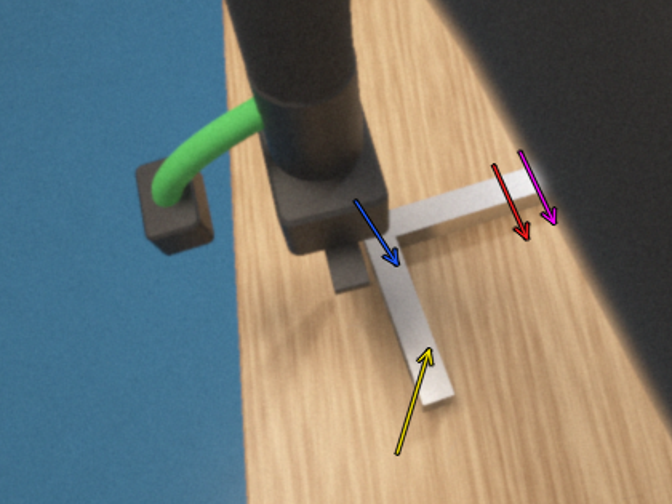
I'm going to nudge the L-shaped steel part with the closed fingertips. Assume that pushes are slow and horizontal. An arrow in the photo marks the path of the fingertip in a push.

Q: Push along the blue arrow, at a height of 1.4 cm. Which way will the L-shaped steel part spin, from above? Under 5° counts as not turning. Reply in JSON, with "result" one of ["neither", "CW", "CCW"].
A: {"result": "CCW"}
